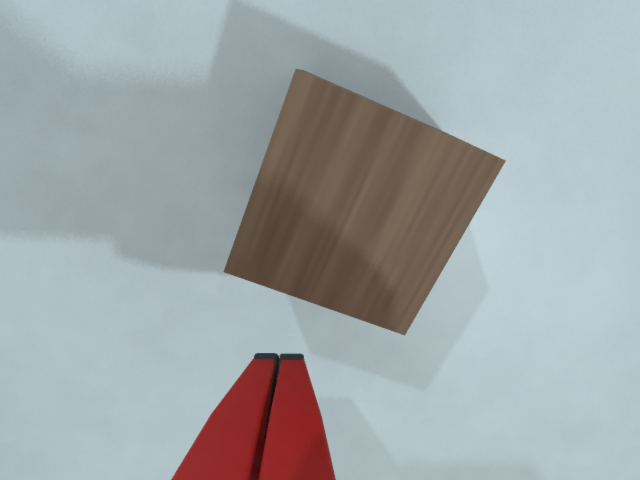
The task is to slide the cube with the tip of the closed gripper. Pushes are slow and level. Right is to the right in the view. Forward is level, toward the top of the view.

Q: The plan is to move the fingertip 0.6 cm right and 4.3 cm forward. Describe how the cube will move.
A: It slides, and turns clockwise by about 15° (seen from above).

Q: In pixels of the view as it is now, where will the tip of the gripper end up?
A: [297, 238]

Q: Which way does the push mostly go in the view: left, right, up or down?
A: up

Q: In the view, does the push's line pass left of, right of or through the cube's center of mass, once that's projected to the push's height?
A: Left of it

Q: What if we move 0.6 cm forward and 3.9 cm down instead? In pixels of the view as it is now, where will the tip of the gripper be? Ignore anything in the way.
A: [287, 289]

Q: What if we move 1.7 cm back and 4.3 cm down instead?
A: [290, 334]

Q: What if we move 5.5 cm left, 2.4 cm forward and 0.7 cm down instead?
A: [90, 290]

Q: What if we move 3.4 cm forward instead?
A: [274, 267]

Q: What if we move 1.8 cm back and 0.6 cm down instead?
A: [283, 402]
